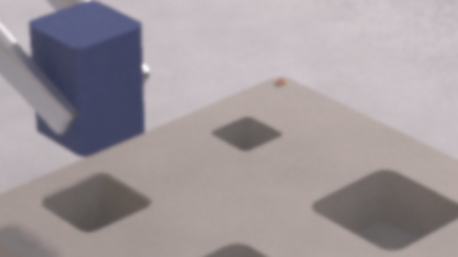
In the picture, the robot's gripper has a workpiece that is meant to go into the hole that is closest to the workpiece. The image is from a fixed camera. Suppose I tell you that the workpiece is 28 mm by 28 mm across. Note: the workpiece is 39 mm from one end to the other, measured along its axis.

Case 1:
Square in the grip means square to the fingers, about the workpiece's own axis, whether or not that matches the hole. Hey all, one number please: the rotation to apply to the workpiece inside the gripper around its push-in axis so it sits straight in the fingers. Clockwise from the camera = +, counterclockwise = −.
-9°
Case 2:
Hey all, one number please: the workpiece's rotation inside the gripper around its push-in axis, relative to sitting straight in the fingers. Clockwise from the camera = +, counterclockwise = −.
9°
